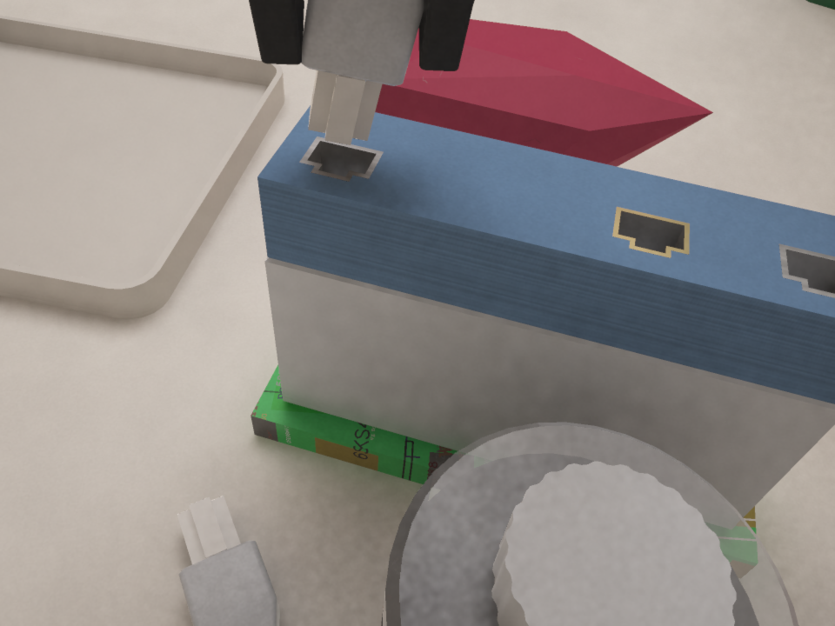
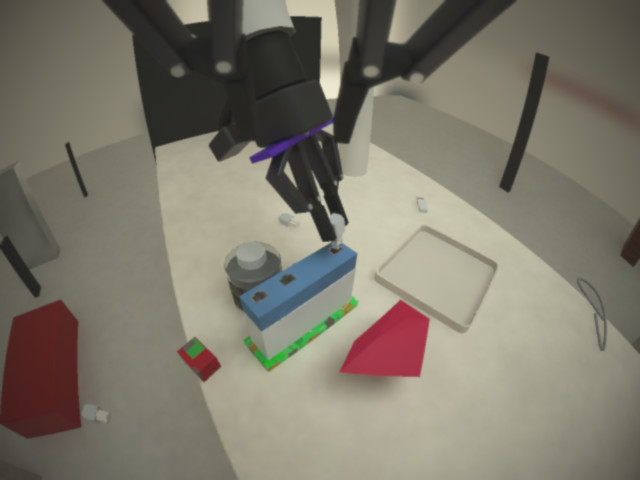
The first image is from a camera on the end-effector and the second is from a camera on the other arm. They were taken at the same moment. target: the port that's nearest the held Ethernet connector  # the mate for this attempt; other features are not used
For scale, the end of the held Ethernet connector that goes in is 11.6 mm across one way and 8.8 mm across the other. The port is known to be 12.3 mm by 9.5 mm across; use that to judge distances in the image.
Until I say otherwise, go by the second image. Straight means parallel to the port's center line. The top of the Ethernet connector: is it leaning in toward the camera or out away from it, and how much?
In toward the camera, 8 degrees
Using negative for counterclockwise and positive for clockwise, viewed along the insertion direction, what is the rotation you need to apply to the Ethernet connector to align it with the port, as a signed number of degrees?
+19°
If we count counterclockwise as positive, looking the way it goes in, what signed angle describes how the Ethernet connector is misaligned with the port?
19°
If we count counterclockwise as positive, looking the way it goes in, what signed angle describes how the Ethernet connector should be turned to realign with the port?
-19°
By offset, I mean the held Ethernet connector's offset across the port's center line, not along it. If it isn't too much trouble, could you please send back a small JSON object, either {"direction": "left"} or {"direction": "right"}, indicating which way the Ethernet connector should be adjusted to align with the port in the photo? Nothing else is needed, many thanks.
{"direction": "left"}
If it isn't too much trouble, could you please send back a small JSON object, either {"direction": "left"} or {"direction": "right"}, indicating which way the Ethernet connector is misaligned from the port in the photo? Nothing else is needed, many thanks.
{"direction": "right"}
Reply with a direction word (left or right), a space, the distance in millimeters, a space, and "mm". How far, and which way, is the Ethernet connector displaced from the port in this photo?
right 1.2 mm
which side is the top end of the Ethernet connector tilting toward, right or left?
left
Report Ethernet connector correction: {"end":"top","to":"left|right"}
{"end":"top","to":"right"}
